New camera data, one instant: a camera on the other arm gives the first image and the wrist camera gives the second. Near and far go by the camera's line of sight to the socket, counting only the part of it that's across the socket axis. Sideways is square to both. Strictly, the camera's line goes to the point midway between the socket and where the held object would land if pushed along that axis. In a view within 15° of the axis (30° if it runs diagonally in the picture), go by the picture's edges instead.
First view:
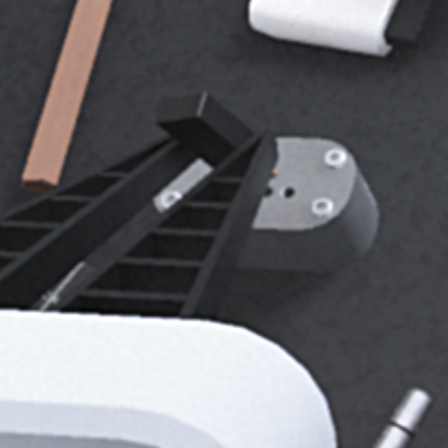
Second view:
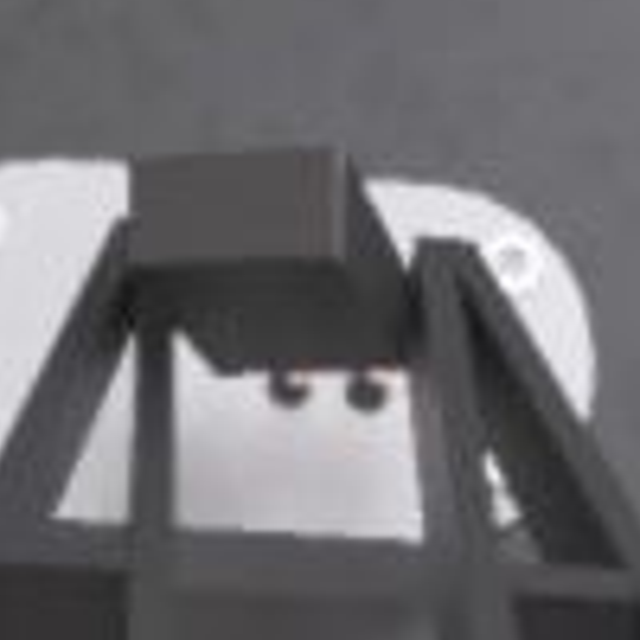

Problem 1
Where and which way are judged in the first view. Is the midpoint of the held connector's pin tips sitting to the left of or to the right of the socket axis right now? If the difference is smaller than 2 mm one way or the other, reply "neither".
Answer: neither
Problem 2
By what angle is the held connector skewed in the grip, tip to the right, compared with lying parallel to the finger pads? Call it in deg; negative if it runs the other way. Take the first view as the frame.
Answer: 18
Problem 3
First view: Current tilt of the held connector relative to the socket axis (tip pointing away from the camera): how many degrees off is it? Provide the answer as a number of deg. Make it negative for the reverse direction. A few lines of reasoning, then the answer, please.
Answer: Tip at (264, 176)
20 mm back along its center line: (206, 128)
If it were straight, that would be at (233, 128)
The difference has a component of 15.5 px further from the camera
At about 3.76 px/mm, that's 15.5 / 3.76 = 4.1 mm
Its back end leans asin(4.1 / 20) = 12° that way, so its tip points nearer to the camera
Answer: -12
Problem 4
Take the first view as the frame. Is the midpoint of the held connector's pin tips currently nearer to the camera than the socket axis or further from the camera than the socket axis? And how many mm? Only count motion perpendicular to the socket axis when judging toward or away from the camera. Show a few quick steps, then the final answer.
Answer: The first view: tip at (264, 176), socket at (277, 191)
The second view: tip at (342, 368), socket at (327, 389)
Let g be the gap along the axis, d the offset away from the first view's camera, and s the offset to the right in the first view
s ≈ -0.7 mm
In the first view it looks 4.4 mm out along the axis: 0.59 g + 0.81 d = 4.4
In the second view it looks 0.3 mm across the axis (right is positive): -0.88 d + 0.48 s = 0.3
Solving: g = 8.4 mm, d = -0.7 mm
Answer: 0.7 mm nearer
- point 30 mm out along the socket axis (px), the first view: (232, 120)
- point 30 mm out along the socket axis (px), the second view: (394, 239)
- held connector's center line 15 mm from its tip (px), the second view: (289, 291)
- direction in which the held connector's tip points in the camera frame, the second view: [0.25, 0.33, 0.91]
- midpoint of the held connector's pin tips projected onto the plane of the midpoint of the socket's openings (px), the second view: (326, 403)
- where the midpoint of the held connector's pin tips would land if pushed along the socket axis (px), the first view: (276, 195)
